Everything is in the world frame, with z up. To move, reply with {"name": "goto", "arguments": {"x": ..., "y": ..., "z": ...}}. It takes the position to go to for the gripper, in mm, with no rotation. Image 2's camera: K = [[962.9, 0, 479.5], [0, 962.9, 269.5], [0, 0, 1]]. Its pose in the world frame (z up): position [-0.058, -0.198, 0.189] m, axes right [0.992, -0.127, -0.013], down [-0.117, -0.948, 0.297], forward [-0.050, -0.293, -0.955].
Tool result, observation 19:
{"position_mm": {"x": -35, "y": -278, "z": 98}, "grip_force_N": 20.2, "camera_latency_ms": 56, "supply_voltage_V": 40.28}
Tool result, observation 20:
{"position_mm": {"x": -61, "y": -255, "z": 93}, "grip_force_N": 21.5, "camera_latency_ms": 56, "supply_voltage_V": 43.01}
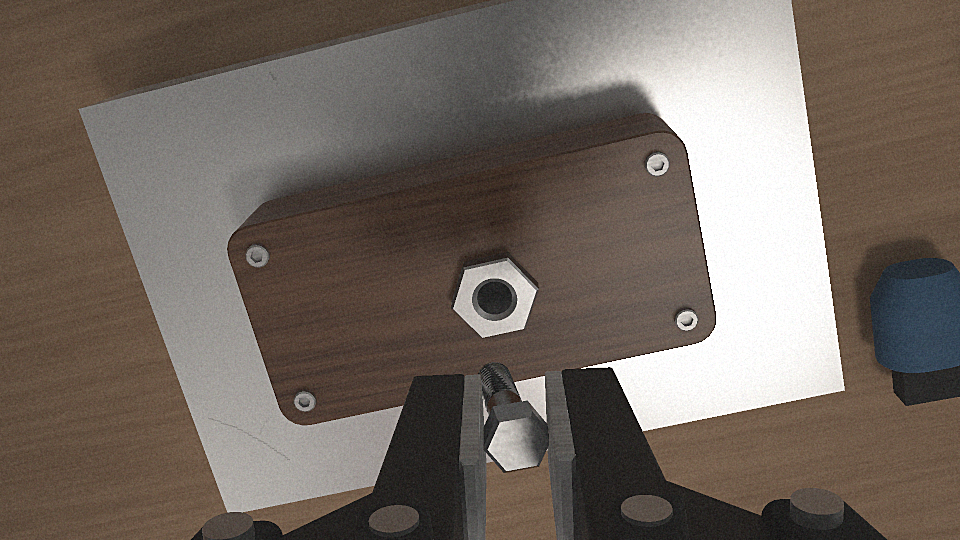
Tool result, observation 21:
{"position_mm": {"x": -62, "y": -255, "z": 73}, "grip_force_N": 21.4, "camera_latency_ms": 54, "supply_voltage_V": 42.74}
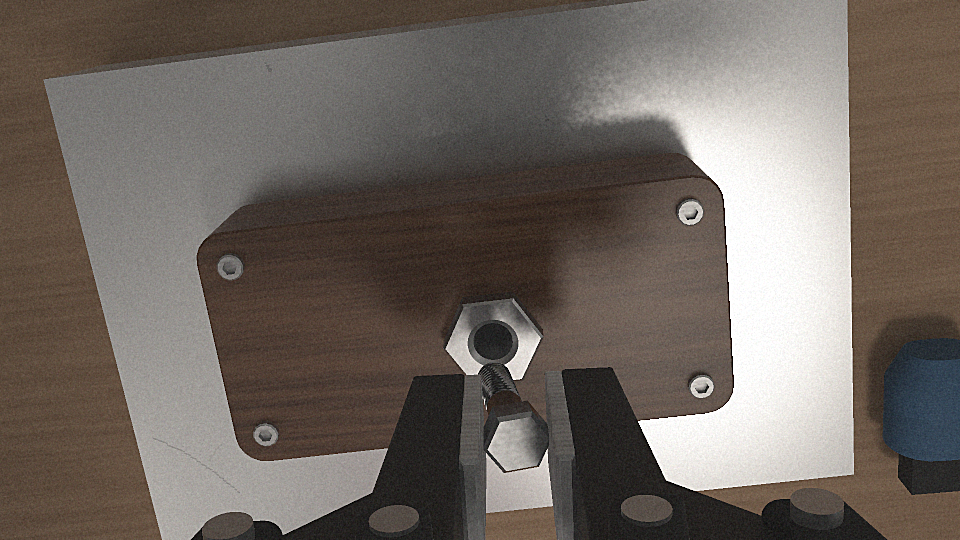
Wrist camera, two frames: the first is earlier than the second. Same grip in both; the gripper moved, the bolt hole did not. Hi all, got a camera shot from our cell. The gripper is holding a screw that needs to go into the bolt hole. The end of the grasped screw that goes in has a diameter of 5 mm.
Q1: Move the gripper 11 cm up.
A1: {"name": "goto", "arguments": {"x": -62, "y": -255, "z": 183}}
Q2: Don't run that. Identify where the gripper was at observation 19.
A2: {"x": -35, "y": -278, "z": 98}
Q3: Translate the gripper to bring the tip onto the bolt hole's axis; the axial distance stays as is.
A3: {"name": "goto", "arguments": {"x": -62, "y": -254, "z": 73}}
